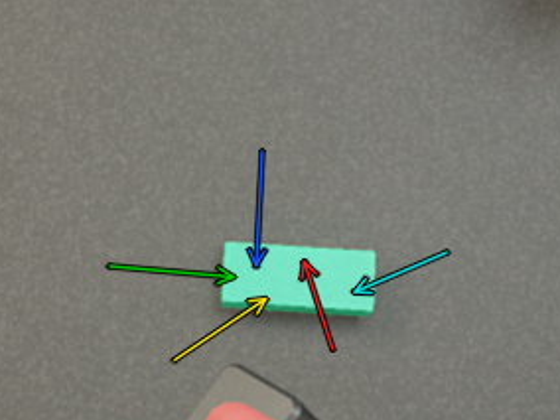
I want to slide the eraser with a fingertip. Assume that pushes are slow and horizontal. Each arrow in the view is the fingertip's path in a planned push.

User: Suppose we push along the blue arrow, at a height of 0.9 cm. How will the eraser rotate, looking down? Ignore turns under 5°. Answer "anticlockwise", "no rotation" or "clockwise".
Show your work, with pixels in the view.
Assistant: The push goes from (262, 150) to (256, 265).
In the view, it goes mostly down.
The center of mass is at (297, 279).
The push's line passes left of the center of mass.
Pushing down, left of the center of mass, turns it counterclockwise.
Answer: anticlockwise
